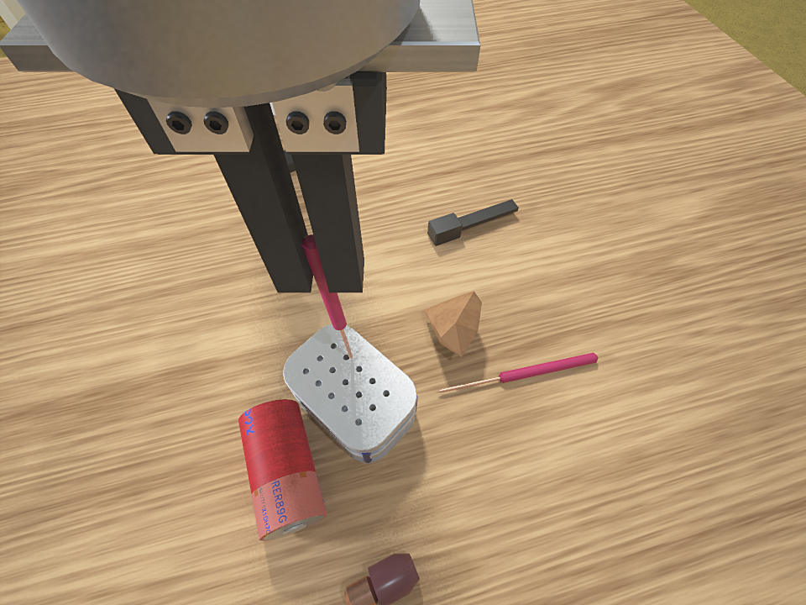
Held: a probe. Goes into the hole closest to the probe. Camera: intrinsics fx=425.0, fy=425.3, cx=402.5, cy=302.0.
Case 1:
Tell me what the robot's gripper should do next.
Swing the probe's upper end 2 degrees to the right, pivoting on its lower end. Shift the probe 0.003 m to the left and 0.002 m away from the viewer. Then push it straight in.
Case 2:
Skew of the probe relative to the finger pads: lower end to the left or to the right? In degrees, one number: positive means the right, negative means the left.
2
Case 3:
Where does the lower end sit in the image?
[351, 358]
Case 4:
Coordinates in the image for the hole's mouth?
[346, 357]
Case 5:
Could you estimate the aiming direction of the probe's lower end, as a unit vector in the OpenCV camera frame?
[0.03, 0.50, 0.86]
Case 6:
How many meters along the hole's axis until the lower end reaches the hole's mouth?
0.000 m
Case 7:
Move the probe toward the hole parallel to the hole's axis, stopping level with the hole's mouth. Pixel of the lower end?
[351, 358]
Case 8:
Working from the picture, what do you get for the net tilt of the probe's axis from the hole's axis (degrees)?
2
